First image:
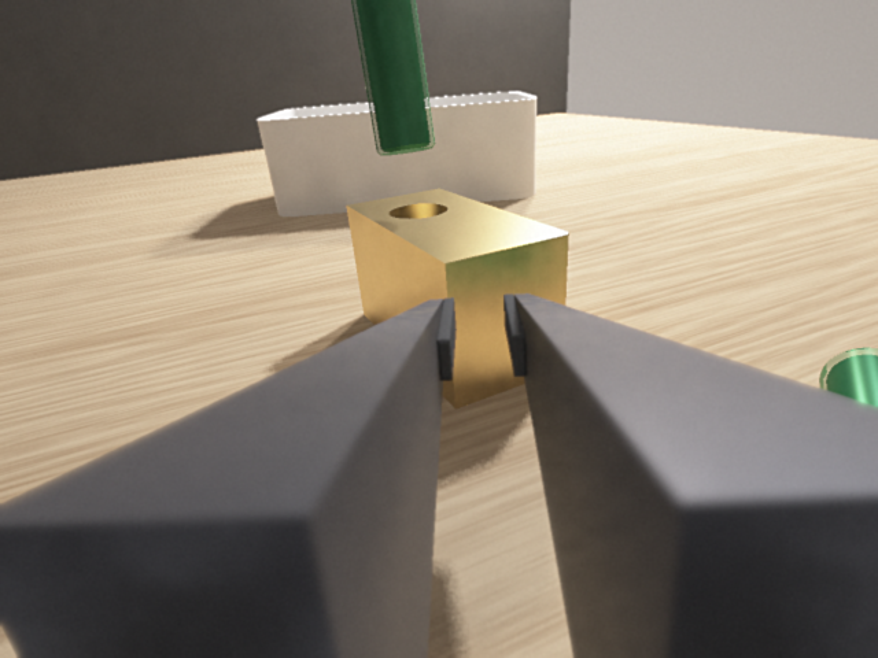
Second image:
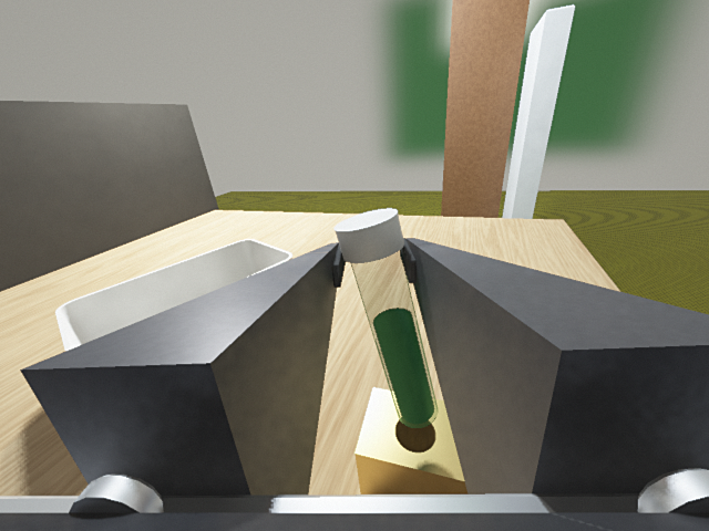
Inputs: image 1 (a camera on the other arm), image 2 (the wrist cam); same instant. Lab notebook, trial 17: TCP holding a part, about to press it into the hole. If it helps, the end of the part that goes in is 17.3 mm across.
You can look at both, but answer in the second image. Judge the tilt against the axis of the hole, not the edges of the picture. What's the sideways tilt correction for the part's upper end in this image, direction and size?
Right, 12°
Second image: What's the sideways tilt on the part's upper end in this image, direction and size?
Left, 12°
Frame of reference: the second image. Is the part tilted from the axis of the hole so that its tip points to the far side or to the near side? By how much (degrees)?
near side, 2 deg
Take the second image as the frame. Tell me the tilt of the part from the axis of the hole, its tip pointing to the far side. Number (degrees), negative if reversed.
-2
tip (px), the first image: (406, 151)
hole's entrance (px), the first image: (418, 210)
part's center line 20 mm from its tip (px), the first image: (395, 76)
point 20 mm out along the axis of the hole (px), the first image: (411, 142)
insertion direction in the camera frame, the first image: [0.07, 0.88, 0.47]
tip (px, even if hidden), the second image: (417, 411)
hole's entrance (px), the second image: (415, 432)
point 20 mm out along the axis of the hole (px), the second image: (415, 402)
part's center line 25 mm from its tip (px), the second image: (405, 365)
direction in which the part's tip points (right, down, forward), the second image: [0.27, 0.89, 0.35]
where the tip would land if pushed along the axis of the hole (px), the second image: (416, 437)
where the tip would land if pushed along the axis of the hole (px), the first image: (412, 212)
